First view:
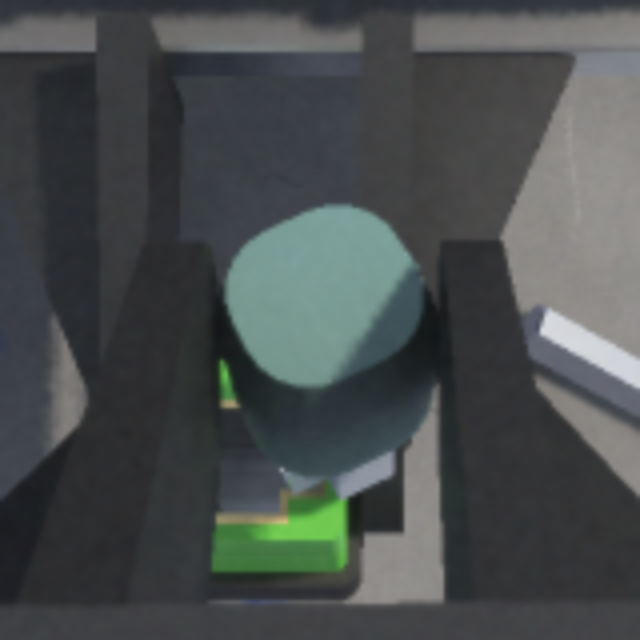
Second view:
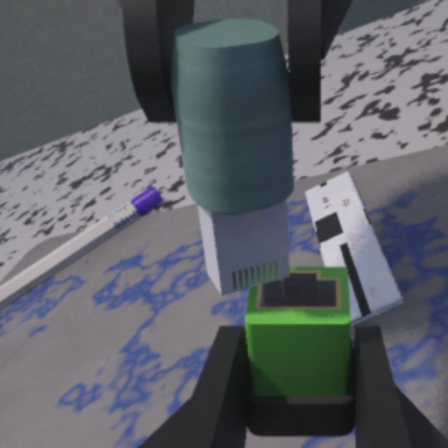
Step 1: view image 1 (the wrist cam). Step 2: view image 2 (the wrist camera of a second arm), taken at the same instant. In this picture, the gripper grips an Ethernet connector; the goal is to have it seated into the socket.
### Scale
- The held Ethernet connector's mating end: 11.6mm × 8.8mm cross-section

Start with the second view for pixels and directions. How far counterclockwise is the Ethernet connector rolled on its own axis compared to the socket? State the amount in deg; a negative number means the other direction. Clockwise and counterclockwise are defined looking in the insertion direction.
27
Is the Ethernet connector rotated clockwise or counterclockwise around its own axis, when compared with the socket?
counterclockwise
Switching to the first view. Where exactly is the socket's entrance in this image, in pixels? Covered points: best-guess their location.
(247, 448)
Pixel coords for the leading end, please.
(337, 432)
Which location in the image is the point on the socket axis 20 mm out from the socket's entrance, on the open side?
(227, 385)
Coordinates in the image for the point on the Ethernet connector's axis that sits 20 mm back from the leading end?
(331, 365)
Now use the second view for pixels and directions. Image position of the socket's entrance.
(298, 293)
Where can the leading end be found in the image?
(248, 276)
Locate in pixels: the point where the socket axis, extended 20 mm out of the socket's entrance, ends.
(295, 180)
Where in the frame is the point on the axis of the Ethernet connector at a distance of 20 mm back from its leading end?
(237, 157)
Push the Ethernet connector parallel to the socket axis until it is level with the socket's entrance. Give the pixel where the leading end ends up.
(250, 295)
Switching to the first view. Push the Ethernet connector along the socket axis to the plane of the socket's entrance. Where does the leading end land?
(338, 442)
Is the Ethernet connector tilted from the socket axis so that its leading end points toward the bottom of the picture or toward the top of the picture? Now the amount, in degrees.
0°
